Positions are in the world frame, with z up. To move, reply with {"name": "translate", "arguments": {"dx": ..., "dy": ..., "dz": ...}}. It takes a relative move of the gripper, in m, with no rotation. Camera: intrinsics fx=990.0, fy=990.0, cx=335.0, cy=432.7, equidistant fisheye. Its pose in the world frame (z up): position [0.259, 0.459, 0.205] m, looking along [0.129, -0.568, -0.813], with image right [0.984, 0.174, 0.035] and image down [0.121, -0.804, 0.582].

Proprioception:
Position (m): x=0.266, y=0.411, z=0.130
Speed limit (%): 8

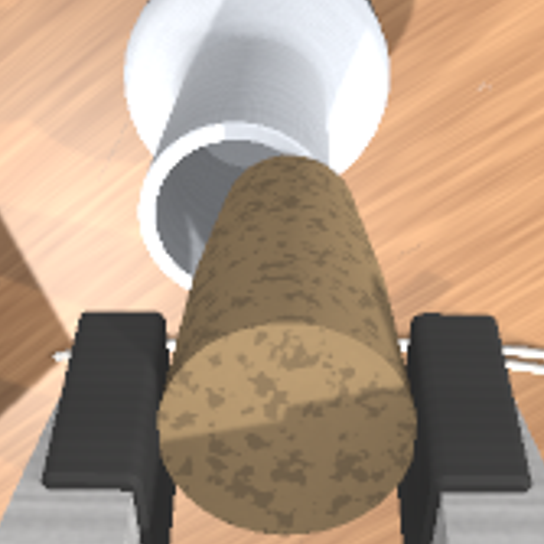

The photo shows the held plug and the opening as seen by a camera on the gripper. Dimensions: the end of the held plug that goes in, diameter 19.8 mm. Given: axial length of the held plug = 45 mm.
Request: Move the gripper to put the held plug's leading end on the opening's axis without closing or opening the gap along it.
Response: {"name": "translate", "arguments": {"dx": -0.006, "dy": -0.002, "dz": 0.000}}
